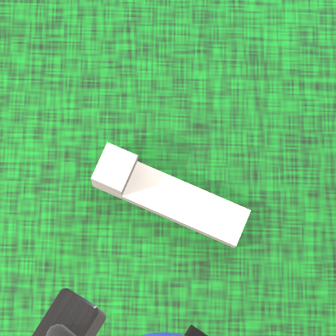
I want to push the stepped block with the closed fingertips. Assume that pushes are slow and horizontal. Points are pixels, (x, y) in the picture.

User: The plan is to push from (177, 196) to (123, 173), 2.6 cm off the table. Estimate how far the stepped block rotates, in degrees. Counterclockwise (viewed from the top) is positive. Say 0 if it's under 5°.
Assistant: 0

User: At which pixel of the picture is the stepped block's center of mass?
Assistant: (156, 190)

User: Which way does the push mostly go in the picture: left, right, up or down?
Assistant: left
